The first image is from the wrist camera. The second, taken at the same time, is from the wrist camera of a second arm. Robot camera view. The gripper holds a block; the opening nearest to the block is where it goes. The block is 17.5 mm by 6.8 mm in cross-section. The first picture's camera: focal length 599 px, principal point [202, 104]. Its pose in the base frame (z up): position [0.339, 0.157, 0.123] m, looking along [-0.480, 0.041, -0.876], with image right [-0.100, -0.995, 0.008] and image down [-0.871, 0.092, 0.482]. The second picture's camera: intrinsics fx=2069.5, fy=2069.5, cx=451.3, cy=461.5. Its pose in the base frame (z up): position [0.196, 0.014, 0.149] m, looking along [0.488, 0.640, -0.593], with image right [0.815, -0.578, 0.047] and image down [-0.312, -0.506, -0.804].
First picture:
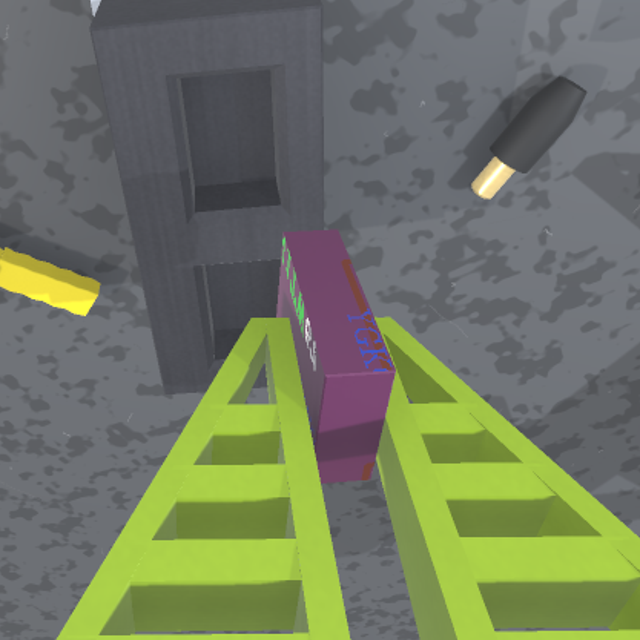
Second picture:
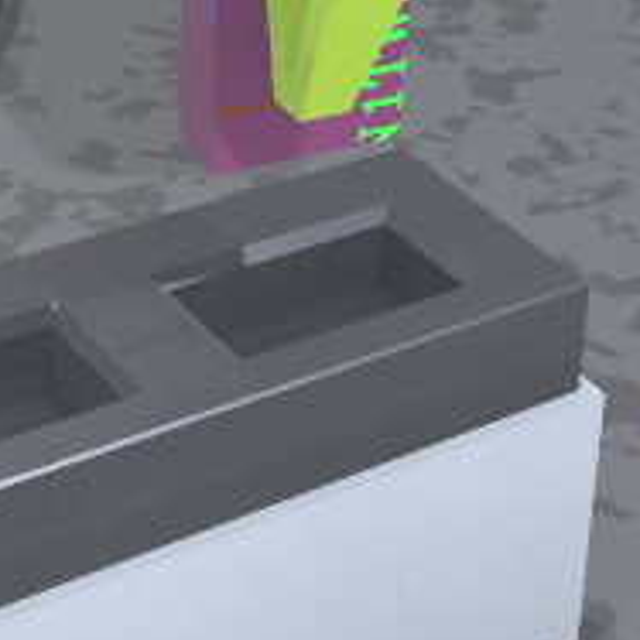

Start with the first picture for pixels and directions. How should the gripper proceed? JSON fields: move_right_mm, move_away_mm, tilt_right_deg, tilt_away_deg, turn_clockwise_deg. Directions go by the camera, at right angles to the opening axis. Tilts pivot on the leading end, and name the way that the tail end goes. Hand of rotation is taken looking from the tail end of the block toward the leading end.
{"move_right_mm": -7.2, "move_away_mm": -8.5, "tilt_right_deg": -4, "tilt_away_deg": 0, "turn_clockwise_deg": -6}
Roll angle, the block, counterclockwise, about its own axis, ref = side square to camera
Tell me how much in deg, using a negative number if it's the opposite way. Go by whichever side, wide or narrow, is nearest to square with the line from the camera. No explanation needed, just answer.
-17
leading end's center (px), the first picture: [304, 282]
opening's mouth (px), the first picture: [232, 150]
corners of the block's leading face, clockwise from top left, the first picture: [283, 231], [337, 228], [323, 327], [274, 330]
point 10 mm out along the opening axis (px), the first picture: [236, 189]
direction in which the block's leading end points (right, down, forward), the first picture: [-0.07, -0.47, 0.88]
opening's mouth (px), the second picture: [317, 277]
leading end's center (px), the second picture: [290, 137]
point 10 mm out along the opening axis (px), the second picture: [318, 184]
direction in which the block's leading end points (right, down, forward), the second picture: [-0.09, 0.77, 0.63]
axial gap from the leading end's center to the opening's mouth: 20.5 mm
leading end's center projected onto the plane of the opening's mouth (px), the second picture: [290, 338]
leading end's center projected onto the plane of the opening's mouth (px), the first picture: [284, 187]
